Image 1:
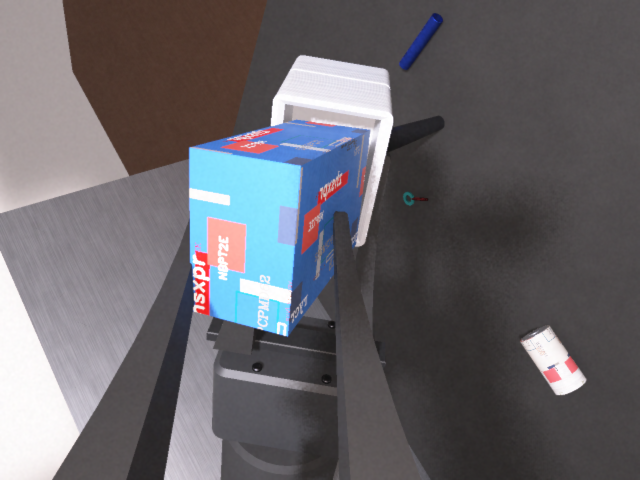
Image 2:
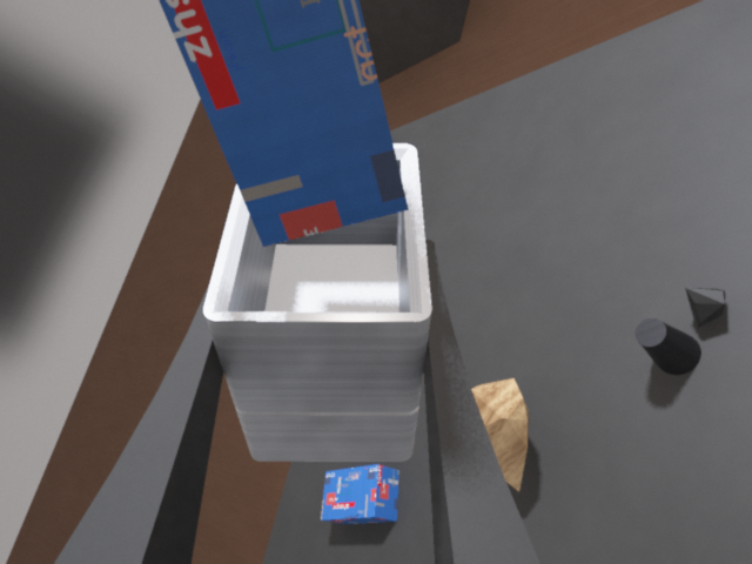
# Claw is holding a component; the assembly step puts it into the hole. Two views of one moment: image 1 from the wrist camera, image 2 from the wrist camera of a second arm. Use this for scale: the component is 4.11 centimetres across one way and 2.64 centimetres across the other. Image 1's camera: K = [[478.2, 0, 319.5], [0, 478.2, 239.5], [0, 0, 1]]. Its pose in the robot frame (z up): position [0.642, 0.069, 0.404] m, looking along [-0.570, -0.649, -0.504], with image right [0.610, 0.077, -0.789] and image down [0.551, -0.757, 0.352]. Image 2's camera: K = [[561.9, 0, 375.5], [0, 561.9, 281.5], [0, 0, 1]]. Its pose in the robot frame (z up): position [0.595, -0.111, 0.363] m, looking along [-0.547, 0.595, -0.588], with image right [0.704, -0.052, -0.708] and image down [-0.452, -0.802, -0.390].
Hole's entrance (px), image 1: [322, 177]
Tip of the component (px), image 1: [327, 183]
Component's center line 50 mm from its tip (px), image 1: [270, 224]
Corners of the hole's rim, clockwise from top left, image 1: [283, 105], [381, 122], [356, 238], [272, 224]
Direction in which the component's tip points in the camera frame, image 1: [0.31, -0.32, 0.90]
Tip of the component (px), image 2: [334, 180]
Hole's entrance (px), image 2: [325, 218]
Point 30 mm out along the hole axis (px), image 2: [316, 86]
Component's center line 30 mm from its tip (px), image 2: [286, 27]
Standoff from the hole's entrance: 8 mm
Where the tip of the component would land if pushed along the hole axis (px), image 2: [335, 211]
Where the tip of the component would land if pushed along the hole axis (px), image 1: [329, 173]

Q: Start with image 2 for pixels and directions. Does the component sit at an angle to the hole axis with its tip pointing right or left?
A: Right

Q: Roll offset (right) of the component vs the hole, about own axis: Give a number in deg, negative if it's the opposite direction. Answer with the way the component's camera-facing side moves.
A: 5

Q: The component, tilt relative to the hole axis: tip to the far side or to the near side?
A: Near side

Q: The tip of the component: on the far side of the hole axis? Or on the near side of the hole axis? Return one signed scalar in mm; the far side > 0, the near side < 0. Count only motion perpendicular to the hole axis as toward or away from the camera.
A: 2

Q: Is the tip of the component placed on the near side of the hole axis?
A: No

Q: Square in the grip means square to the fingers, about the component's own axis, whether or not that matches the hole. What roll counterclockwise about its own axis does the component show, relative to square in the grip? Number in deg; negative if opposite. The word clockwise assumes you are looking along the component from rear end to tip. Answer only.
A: -4
